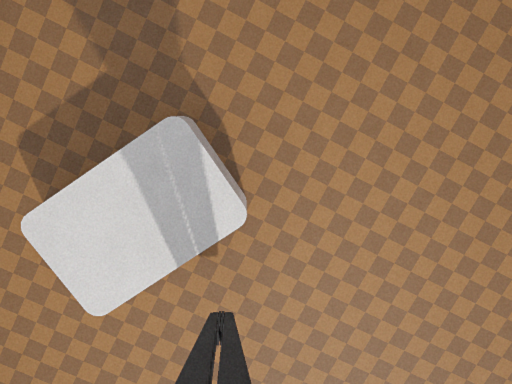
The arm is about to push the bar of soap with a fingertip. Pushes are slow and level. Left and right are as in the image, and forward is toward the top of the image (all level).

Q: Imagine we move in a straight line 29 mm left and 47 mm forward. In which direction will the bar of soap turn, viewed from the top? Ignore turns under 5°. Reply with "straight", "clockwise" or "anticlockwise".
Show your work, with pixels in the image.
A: The push goes from [221, 317] to [149, 213].
In the image, it goes mostly up.
The center of mass is at [141, 213]. Projected to the push's height, it's at [137, 217].
The push's line passes right of the center of mass.
Pushing up, right of the center of mass, turns it counterclockwise.
Answer: anticlockwise

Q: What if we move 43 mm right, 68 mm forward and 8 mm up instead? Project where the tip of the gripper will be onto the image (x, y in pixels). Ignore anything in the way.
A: [327, 165]

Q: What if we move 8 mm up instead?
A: [220, 326]
